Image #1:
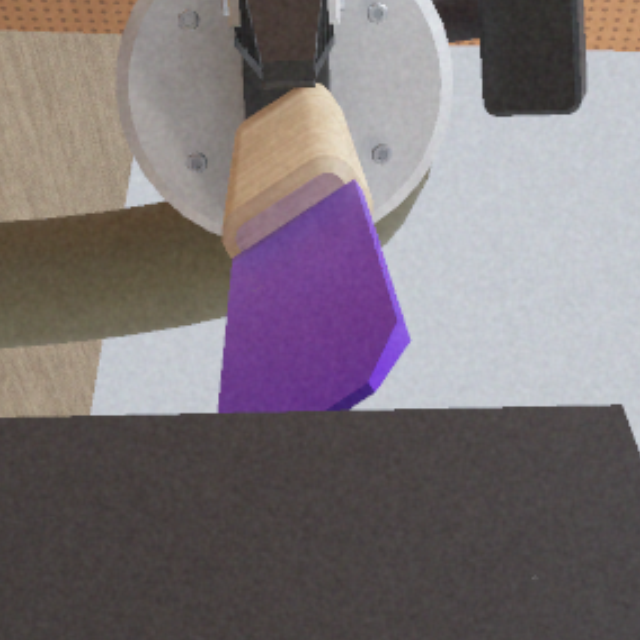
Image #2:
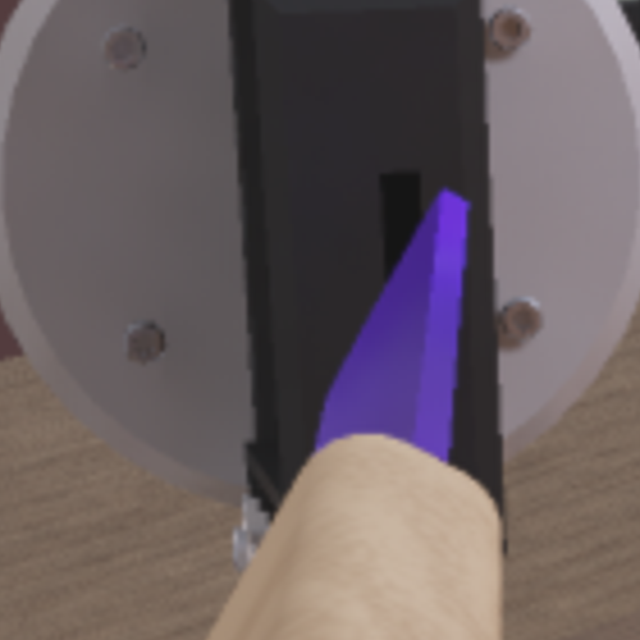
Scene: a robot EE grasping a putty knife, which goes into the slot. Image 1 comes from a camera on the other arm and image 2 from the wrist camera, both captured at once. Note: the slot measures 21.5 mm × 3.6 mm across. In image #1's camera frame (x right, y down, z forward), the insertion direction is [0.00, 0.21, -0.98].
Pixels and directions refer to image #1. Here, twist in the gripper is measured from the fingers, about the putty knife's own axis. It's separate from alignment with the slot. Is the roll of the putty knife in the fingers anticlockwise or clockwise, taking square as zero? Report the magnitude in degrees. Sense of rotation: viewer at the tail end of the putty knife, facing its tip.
clockwise, 31 degrees
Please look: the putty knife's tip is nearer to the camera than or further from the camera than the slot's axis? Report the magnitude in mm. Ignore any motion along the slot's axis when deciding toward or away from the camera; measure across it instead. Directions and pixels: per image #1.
nearer, 1 mm
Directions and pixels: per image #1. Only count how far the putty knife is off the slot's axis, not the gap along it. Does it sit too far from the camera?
No.
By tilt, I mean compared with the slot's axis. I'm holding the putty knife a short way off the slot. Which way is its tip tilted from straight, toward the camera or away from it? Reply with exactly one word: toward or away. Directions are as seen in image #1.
toward
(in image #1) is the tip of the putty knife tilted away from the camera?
no
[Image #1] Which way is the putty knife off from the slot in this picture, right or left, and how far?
Right, 4 mm
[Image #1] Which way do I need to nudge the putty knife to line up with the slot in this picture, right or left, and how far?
Left, 4 mm
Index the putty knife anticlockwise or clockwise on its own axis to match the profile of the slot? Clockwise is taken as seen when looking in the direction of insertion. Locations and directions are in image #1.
anticlockwise
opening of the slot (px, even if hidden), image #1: [256, 497]
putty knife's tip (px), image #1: [315, 423]
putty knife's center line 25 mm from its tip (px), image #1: [307, 331]
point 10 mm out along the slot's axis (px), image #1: [270, 441]
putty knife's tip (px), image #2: [400, 274]
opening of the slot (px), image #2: [405, 290]
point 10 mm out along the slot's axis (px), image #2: [404, 309]
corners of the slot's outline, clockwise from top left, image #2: [379, 173], [419, 171], [431, 406], [391, 408]
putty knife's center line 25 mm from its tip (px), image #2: [386, 362]
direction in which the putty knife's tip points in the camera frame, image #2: [-0.01, -0.30, 0.95]
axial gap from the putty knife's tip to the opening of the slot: 13 mm
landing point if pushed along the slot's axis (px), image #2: [403, 251]
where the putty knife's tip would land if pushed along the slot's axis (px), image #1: [302, 497]
